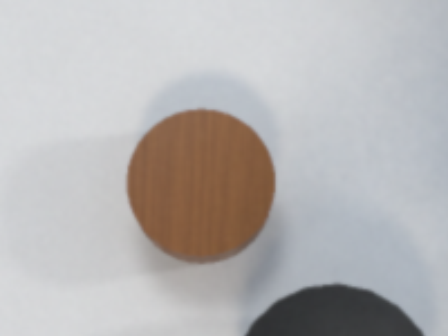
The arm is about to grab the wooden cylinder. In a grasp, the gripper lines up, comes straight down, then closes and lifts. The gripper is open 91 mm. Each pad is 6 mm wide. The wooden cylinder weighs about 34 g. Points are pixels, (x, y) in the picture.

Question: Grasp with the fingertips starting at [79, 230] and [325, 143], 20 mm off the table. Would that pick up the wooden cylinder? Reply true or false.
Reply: true
